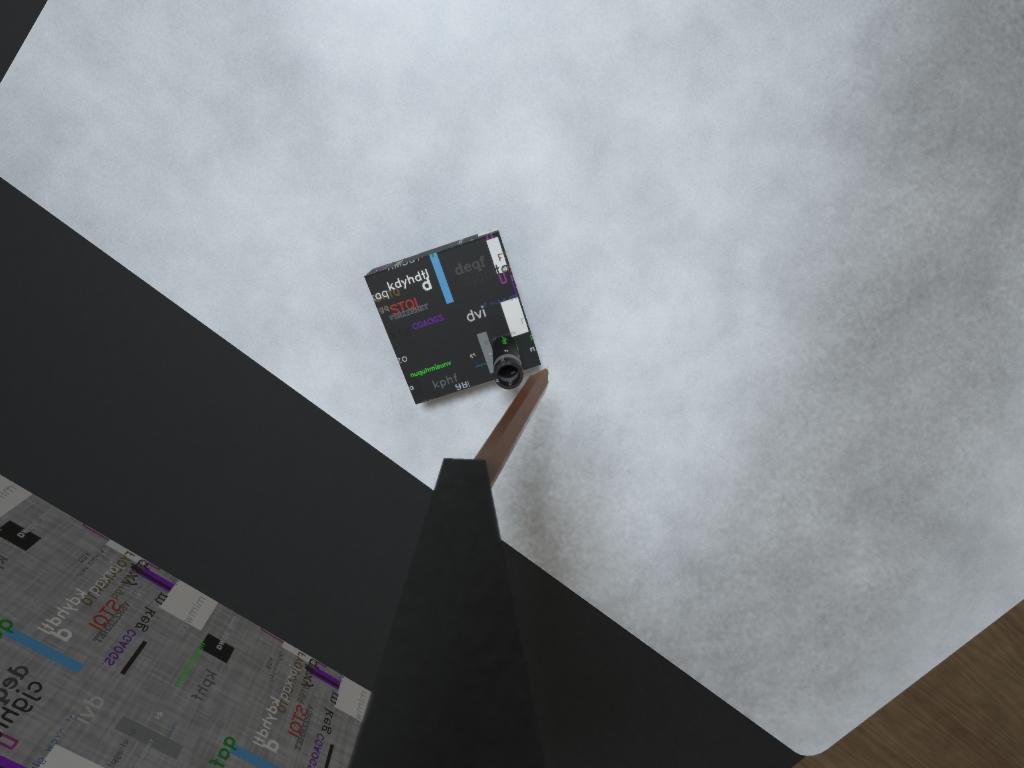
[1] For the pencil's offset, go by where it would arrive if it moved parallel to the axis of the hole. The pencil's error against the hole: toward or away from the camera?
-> Toward
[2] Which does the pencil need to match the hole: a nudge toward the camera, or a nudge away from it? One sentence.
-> It needs a nudge away from the camera.
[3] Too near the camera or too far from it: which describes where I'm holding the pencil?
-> Too near the camera.
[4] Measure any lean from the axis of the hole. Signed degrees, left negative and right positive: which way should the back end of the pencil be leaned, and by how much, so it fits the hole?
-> +16°
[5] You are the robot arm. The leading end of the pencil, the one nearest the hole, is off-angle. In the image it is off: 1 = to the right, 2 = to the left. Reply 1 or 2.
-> 1
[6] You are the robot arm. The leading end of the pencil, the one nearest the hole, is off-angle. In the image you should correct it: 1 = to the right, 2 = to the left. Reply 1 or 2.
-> 2
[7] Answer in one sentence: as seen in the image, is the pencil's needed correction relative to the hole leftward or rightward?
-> Its needed correction is leftward.
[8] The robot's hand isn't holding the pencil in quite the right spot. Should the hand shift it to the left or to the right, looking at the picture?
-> It should shift it to the left.
